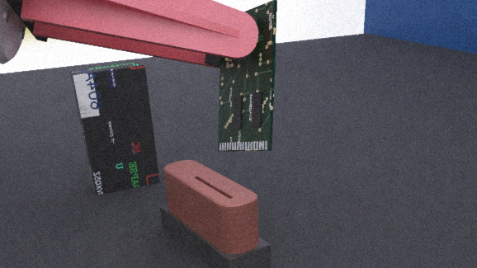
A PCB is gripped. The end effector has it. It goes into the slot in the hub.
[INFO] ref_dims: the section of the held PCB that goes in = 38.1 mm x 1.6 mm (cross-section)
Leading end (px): (243, 150)
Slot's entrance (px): (212, 186)
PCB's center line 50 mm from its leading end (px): (246, 38)
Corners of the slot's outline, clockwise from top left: (193, 176), (196, 175), (233, 197), (229, 198)
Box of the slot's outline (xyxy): [193, 175, 233, 198]
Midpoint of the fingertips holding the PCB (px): (246, 46)
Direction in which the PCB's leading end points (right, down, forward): [-0.02, 0.99, 0.11]
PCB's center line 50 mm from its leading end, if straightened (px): (237, 35)
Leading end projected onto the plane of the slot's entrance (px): (245, 207)
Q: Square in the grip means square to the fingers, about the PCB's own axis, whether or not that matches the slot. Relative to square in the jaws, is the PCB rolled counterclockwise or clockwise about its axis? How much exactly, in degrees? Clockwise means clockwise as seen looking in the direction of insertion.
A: Counterclockwise, 23 deg
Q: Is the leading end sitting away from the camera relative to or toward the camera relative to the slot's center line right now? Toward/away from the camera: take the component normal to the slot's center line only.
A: Toward
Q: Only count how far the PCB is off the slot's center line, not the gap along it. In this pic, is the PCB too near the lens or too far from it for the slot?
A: Too near
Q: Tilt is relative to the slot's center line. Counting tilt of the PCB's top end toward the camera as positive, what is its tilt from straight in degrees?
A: -20°
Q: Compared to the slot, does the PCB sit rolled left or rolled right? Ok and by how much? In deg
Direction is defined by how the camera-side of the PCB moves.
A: Right, 4 deg
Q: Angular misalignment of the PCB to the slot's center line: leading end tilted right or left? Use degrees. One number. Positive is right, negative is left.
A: -5
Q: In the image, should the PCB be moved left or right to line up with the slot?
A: Left
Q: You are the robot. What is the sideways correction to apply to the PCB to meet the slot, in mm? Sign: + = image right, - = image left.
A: -16.3 mm
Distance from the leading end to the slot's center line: 33.6 mm
